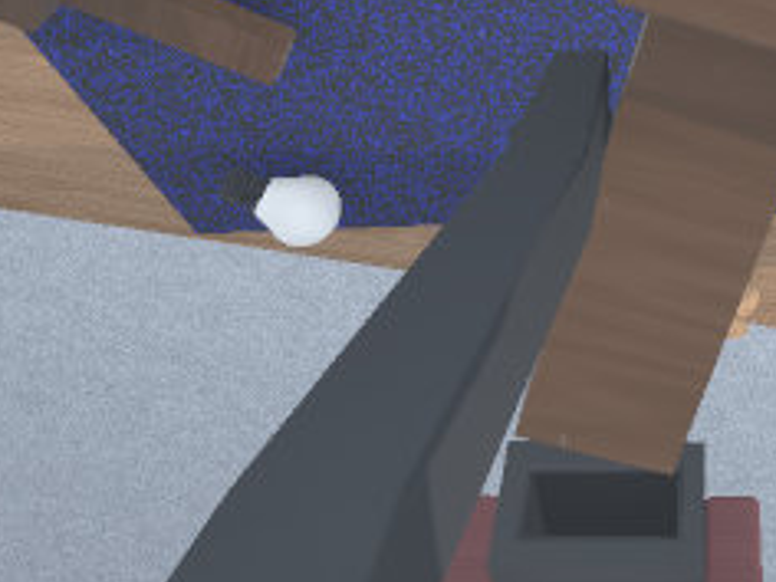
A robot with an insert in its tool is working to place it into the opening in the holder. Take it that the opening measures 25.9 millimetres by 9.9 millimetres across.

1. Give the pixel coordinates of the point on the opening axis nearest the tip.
(594, 450)
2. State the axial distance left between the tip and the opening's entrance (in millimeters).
18.7 mm
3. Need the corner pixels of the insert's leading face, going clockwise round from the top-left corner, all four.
(530, 400), (665, 434), (663, 472), (521, 437)
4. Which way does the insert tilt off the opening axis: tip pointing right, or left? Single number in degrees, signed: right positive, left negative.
-21
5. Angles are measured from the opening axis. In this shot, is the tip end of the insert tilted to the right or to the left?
It's tilted to the left.
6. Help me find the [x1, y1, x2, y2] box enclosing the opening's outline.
[520, 469, 678, 534]
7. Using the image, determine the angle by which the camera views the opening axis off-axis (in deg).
22 degrees
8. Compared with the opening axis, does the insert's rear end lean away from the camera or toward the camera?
Away
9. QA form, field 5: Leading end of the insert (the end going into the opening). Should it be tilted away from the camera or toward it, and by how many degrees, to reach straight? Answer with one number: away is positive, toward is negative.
14°
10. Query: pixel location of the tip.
(595, 435)
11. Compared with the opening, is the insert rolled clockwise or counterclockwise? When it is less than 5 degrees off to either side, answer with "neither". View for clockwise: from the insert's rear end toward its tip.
neither
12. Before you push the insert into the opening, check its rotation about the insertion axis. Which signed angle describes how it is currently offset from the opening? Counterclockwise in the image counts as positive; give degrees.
-3°
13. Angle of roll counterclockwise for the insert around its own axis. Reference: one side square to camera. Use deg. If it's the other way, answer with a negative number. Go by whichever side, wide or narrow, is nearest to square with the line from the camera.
9
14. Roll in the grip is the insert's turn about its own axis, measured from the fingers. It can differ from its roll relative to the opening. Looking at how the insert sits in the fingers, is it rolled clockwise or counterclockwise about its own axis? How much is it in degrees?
0 degrees
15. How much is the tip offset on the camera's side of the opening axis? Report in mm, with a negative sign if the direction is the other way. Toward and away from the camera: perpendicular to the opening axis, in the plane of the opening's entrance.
-2.2
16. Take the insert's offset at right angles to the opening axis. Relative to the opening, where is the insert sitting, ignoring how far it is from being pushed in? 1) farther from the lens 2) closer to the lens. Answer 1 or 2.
1
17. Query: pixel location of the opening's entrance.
(601, 501)
